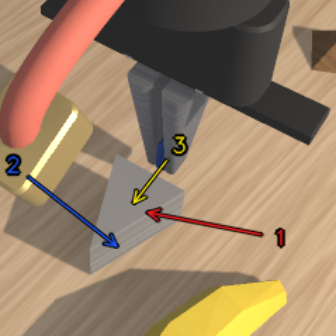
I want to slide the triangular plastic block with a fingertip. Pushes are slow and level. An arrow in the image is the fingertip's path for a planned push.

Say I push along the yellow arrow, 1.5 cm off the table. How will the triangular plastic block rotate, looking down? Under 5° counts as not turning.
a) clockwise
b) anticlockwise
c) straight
c
